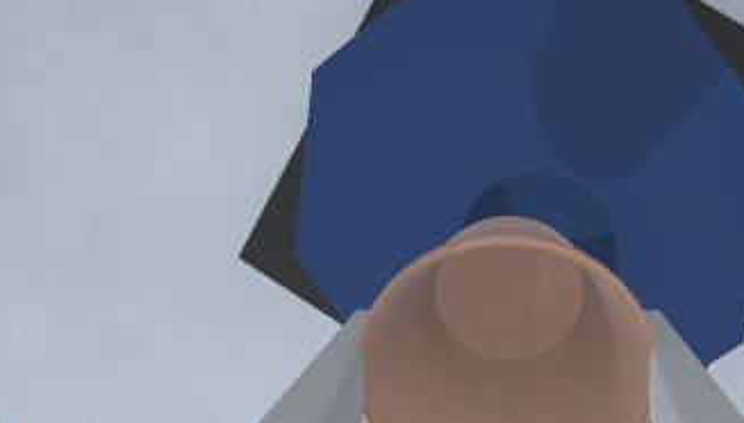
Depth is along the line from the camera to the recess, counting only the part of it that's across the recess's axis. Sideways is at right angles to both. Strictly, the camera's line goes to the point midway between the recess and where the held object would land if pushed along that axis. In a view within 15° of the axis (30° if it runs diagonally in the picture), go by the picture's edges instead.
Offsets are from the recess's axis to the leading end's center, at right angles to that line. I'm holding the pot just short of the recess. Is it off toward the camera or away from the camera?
It's off away from the camera.
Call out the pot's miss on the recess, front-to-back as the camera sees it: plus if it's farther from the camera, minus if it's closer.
+3.3 mm
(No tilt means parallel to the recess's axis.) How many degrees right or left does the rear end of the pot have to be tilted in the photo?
12° left.
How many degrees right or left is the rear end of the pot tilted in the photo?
12° right.
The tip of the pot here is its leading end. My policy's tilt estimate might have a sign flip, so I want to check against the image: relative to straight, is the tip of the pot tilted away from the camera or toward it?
The tip is tilted toward the camera.
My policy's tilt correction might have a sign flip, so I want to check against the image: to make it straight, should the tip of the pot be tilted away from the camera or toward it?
The tip should be tilted away from the camera.
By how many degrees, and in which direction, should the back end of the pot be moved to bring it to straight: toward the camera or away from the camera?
2°, toward the camera
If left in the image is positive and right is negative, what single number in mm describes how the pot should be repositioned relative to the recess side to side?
-1.2 mm
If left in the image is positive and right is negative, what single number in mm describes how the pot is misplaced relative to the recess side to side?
+1.2 mm
